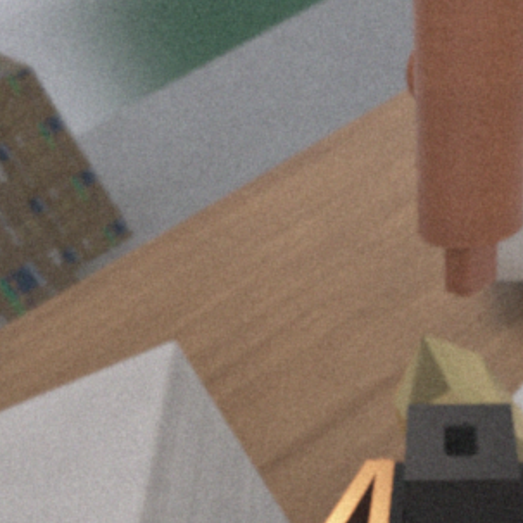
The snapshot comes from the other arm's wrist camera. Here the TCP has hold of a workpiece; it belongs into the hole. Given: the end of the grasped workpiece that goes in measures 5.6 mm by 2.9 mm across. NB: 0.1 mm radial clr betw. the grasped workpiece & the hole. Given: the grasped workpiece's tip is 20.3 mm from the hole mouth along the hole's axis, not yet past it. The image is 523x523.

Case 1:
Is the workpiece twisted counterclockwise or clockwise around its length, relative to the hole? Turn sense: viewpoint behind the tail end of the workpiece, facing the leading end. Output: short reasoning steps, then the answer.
Across its leading end, its midline runs from (458, 281) to (483, 288)
Matched to the hole, that would run from (456, 284) to (486, 284)
So it's rolled about 35° clockwise
Final answer: clockwise
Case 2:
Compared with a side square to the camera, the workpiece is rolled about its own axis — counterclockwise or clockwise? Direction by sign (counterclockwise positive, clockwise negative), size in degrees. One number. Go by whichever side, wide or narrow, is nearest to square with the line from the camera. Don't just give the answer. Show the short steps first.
Across its leading end, its midline runs from (458, 281) to (483, 288)
Square to the camera, that would run from (456, 284) to (486, 284)
So it's rolled about 33° clockwise
Final answer: -33
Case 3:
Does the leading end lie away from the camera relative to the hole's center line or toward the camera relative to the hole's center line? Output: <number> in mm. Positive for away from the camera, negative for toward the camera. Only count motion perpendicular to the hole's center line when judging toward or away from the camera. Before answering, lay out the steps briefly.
Leading end at (471, 284), hole at (460, 439)
Gap along the axis ≈ 20.3 mm
Pushed straight in, it lands at (469, 459)
Its miss has a component of 20.3 px toward the camera
Scale that way ≈ 5.28 px/mm
Offset = 20.3 / 5.28 = 3.8 mm
Final answer: -3.8
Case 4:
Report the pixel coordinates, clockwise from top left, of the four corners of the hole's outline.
(446, 424), (474, 424), (476, 454), (446, 455)
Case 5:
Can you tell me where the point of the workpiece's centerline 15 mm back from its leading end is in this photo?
(472, 129)
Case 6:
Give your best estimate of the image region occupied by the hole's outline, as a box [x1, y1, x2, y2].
[446, 424, 476, 455]
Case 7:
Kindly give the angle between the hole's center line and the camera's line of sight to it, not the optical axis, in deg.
56
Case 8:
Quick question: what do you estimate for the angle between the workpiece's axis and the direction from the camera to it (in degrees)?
64
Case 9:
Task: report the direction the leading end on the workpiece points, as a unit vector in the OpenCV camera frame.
[0.00, 0.85, 0.53]
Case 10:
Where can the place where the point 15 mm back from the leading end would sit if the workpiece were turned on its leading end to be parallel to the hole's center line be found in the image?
(472, 129)
